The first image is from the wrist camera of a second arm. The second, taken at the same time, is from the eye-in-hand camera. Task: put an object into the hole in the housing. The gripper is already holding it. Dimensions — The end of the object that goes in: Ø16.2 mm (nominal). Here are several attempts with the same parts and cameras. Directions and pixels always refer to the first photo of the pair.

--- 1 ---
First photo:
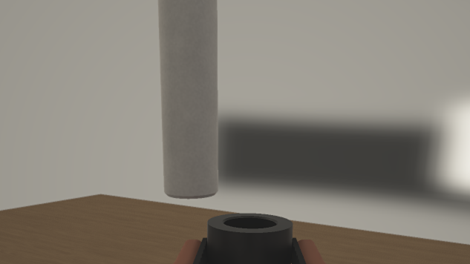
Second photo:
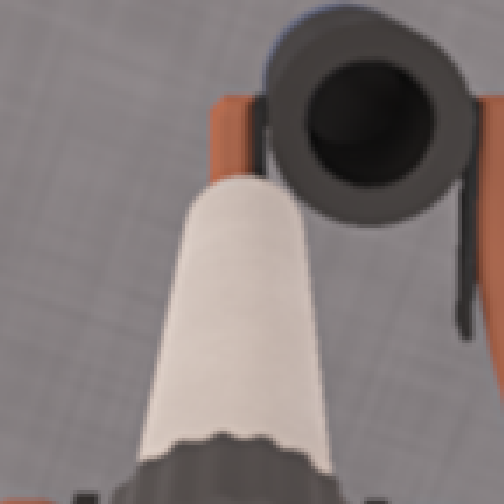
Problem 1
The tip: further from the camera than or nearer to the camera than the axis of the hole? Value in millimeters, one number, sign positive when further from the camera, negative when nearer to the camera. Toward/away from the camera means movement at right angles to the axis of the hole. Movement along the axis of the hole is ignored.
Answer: -12
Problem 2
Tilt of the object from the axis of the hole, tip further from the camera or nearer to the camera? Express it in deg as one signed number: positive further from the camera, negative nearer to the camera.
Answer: 3
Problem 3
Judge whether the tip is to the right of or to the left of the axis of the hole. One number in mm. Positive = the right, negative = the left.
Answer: -19
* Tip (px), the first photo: (191, 193)
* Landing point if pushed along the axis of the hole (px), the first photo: (191, 230)

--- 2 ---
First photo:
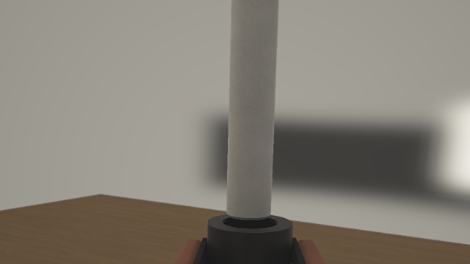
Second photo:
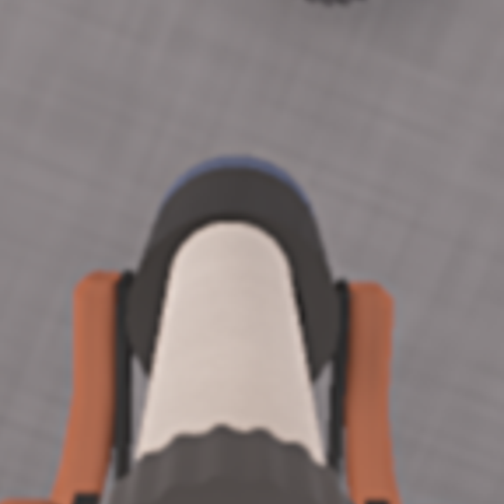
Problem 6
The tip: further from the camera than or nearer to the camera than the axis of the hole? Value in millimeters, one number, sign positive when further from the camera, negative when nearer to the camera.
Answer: 5
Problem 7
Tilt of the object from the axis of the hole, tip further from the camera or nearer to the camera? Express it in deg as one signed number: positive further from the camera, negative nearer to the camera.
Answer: 0
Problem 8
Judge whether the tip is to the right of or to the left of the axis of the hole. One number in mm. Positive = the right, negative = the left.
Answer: -1
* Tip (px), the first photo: (248, 215)
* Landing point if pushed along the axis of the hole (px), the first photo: (248, 218)

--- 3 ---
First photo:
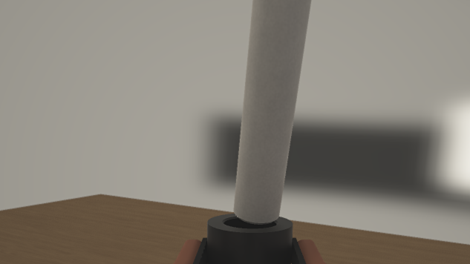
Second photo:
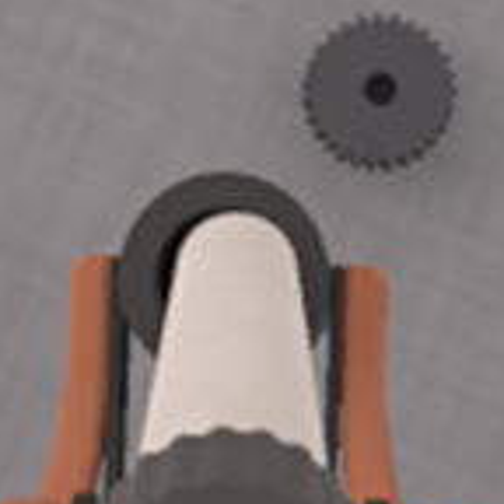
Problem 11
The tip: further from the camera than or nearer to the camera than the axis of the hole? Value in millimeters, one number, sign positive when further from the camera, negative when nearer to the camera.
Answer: 1
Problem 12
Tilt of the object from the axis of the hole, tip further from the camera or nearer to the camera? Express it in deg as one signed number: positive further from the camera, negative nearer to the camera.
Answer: 15
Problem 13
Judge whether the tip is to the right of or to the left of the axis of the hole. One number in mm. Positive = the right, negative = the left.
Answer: 2
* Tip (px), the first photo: (256, 214)
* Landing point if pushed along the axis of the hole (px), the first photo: (255, 221)
